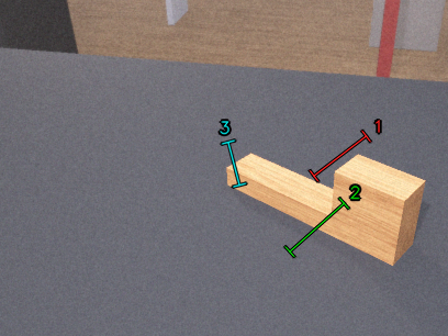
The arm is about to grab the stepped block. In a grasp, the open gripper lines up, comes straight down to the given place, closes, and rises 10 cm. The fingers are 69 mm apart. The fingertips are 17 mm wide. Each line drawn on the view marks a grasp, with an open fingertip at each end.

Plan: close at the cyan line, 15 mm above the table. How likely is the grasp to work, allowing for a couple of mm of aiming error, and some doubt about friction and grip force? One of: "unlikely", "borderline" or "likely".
unlikely
